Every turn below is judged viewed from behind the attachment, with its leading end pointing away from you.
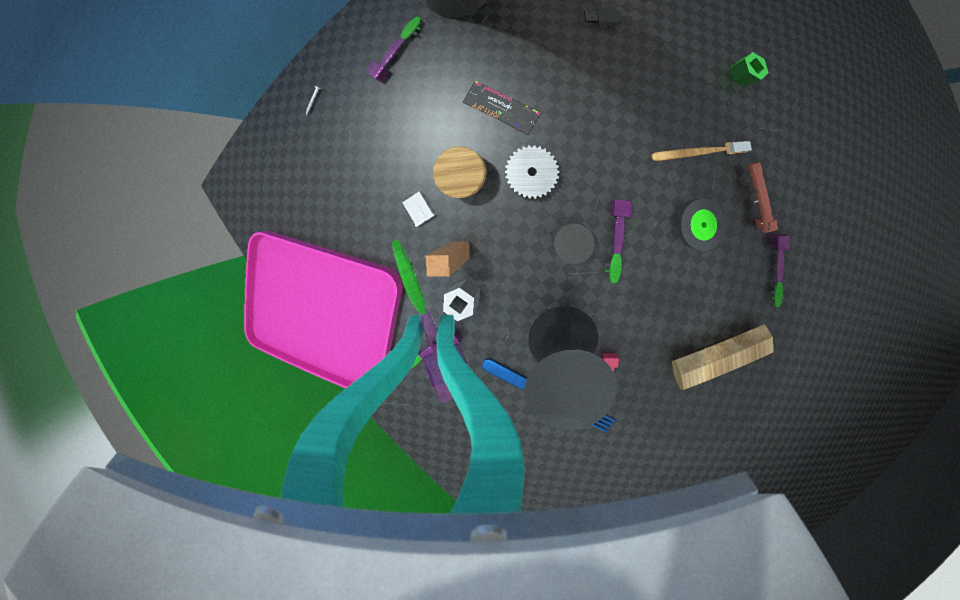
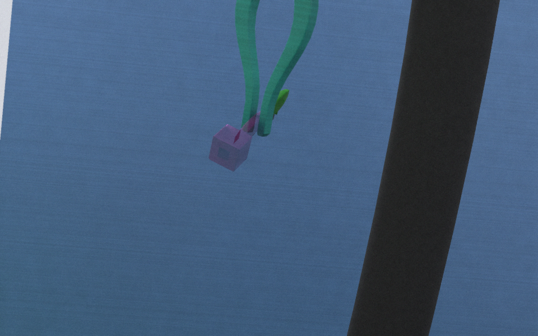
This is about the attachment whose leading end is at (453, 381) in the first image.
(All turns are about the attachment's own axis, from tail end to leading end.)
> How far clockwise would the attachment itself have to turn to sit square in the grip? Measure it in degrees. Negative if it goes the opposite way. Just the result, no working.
19
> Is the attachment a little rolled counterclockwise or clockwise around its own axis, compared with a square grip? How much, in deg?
Counterclockwise, 19°
